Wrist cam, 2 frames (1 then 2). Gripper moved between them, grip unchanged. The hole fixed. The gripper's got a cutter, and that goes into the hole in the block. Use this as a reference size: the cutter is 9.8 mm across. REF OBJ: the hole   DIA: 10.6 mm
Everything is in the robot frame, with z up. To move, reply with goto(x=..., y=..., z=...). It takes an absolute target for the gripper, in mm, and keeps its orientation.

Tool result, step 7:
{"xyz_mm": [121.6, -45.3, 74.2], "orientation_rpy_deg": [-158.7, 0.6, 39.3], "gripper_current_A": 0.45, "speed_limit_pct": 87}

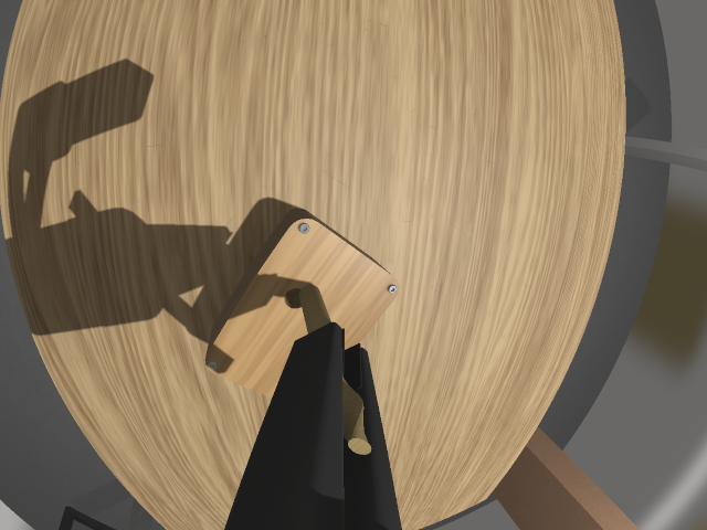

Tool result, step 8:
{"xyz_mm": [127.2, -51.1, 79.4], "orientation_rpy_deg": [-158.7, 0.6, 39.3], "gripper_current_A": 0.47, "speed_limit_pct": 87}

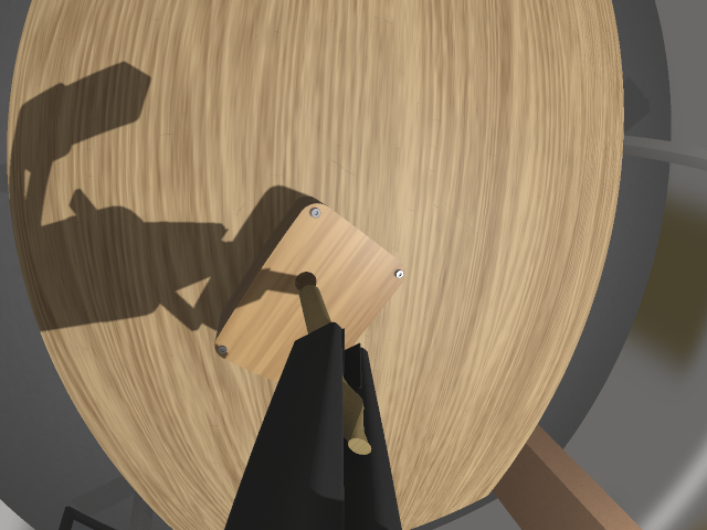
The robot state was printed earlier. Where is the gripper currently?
[127.2, -51.1, 79.4]
